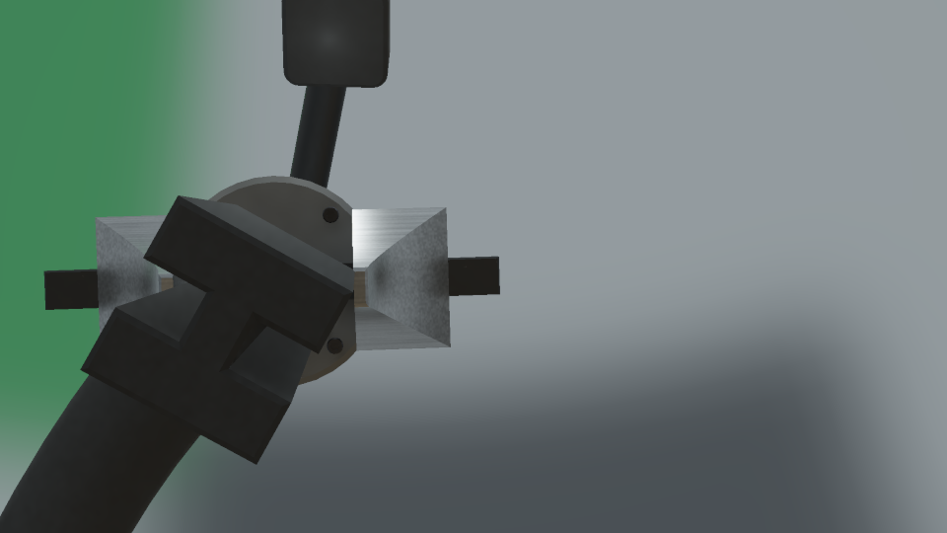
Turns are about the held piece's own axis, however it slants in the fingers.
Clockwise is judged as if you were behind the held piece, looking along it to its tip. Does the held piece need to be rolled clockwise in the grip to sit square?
yes

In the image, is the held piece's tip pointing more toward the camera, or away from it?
toward
